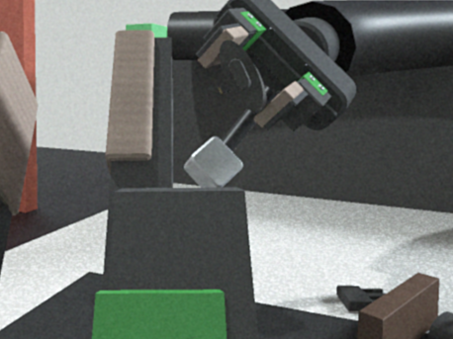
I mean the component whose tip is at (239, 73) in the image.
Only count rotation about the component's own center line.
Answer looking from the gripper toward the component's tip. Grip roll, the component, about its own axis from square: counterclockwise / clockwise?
Counterclockwise
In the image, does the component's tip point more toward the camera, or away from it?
Toward
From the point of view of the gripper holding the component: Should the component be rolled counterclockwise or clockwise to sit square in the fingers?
Clockwise
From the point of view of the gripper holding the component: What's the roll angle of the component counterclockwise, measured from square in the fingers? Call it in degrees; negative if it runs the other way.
19
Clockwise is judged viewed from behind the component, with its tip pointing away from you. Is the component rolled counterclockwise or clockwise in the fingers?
Counterclockwise
